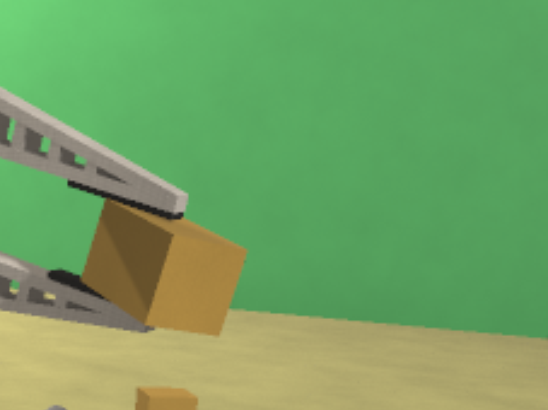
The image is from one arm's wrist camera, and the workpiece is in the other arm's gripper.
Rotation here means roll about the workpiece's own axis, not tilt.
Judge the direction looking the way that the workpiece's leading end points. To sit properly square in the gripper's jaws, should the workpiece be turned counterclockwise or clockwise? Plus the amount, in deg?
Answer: 4.8° clockwise
